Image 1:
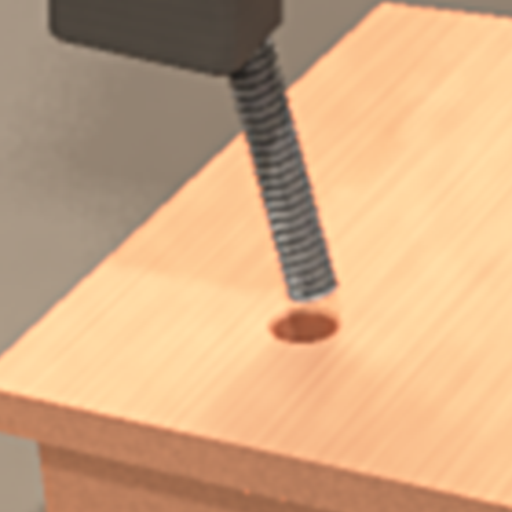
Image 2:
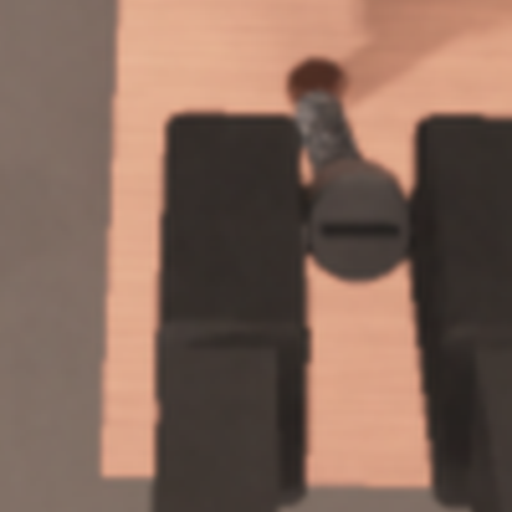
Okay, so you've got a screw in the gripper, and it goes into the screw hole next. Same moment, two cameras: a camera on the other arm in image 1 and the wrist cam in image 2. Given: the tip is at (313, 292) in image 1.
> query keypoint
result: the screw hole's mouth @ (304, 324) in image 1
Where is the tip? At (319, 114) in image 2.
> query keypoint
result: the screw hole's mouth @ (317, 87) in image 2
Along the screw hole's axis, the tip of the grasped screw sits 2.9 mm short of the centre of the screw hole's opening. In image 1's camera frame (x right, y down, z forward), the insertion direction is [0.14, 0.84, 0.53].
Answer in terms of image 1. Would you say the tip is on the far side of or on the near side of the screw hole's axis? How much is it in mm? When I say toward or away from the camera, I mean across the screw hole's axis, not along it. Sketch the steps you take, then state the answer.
Image 1: tip at (313, 292), screw hole at (304, 324)
Image 2: tip at (319, 114), screw hole at (317, 87)
Let g be the gap along the axis, d the offset away from image 1's camera, and s the offset to the right in image 1
s ≈ 0.8 mm
In image 1 it looks 2.3 mm out along the axis: 0.86 g + 0.51 d = 2.3
In image 2 it looks -0.1 mm across the axis (right is positive): 0.95 d + 0.33 s = -0.1
Solving: g = 2.9 mm, d = -0.4 mm
Answer: near side, 0.4 mm

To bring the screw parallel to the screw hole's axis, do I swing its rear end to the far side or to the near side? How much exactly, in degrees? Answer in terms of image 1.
near side, 7°

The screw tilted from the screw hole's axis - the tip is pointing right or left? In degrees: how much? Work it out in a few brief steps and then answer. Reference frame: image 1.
Tip at (313, 292)
10 mm back along its center line: (279, 167)
If it were straight, that would be at (305, 170)
The difference has a component of 26.1 px left
At about 14.33 px/mm, that's 26.1 / 14.33 = 1.8 mm
Its rear end leans asin(1.8 / 10) = 10° that way, so its tip points right
Answer: right, 10°

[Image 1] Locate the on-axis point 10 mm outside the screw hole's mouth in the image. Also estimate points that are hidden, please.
(296, 204)

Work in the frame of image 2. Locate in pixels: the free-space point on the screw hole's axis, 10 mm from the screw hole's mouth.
(324, 148)

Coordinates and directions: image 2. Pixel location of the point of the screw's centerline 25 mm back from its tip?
(353, 210)

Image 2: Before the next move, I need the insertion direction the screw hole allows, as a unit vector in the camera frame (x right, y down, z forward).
[0.00, -0.32, 0.95]

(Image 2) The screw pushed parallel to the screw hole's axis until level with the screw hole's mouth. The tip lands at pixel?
(317, 97)

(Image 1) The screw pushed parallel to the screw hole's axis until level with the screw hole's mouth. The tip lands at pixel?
(316, 326)

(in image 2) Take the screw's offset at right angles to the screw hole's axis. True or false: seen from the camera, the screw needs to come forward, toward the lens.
True

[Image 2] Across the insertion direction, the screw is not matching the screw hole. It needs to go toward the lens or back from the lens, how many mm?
Toward the lens, 0.9 mm.

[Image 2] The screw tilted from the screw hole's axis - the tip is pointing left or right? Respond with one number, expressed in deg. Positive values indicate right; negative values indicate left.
-4

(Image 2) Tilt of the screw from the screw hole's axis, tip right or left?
left
